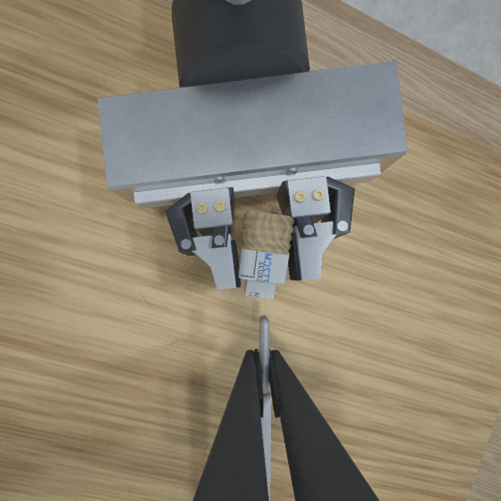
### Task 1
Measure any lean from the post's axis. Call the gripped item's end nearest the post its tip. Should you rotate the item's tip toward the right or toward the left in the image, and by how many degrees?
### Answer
Toward the right, 7°

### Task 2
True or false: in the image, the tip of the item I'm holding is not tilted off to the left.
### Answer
False

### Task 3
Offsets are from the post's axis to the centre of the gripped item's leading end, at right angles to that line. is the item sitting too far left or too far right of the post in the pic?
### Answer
too far left

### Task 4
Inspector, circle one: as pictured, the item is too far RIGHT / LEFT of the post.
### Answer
Left

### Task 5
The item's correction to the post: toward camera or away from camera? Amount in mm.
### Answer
Toward camera, 11 mm.

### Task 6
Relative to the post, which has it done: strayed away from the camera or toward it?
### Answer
away
